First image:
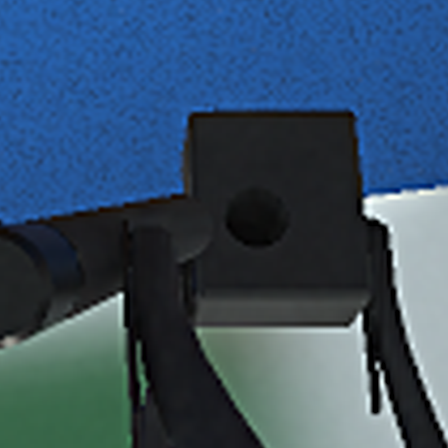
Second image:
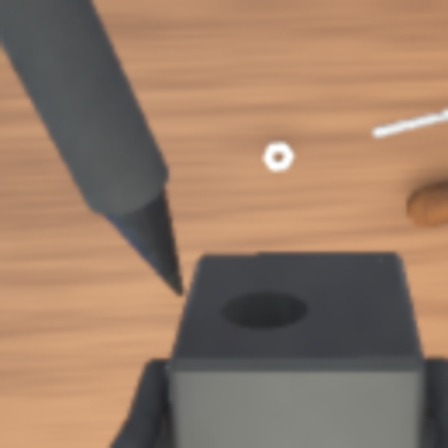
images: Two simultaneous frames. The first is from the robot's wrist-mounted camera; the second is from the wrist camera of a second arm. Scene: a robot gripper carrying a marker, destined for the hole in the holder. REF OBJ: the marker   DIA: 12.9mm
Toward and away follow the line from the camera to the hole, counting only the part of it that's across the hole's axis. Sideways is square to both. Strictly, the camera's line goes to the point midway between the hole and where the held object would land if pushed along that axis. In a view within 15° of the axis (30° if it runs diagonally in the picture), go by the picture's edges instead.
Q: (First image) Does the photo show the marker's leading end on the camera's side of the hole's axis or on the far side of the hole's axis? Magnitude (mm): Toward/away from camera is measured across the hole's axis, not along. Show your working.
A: The first image: leading end at x=198, y=220, hole at x=256, y=217
The second image: leading end at x=180, y=293, hole at x=264, y=309
Let g be the gap along the axis, d the offset away from the first image's camera, and s the offset to the right in the first image
s ≈ -11.7 mm
In the first image it looks -5.2 mm out along the axis: 0.35 g + 0.94 d + 0.06 s = -5.2
In the second image it looks 3.0 mm out along the axis: 0.9 g + 0.4 d - 0.16 s = 3.0
Solving: g = 4.1 mm, d = -6.3 mm
Answer: camera's side, 6.3 mm
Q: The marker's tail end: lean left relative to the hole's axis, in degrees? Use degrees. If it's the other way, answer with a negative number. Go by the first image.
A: 6
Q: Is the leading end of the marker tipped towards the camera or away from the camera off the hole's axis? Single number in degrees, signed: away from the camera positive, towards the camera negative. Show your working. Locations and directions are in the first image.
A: Leading end at x=198, y=220
50 mm back along its center line: x=155, y=234
If it were straight, that would be at x=219, y=130
The difference has a component of 109.2 px towards the camera
At about 5.24 px/mm, that's 109.2 / 5.24 = 20.8 mm
Its tail end leans asin(20.8 / 50) = 25° that way, so its leading end points away from the camera
Answer: 25
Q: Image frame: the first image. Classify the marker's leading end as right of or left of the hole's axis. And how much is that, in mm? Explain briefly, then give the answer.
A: Leading end at x=198, y=220, hole at x=256, y=217
Gap along the axis ≈ 4.0 mm
Pushed straight in, it lands at x=196, y=226
Its miss has a component of 54.3 px left
Scale that way ≈ 4.65 px/mm
Offset = 54.3 / 4.65 = 11.7 mm
Answer: left, 11.7 mm
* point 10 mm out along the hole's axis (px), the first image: x=262, y=201
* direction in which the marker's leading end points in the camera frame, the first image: [0.30, 0.06, 0.95]
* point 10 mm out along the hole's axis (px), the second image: x=262, y=251
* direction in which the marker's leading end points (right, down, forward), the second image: [0.29, 0.72, 0.63]
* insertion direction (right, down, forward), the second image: [0.03, 0.94, 0.34]
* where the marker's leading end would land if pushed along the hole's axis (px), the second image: x=182, y=316
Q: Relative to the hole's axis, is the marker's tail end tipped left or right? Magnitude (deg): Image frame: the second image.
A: left, 16°
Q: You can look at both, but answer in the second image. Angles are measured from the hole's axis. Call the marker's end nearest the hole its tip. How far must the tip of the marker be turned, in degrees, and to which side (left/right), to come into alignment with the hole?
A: 16 degrees, left
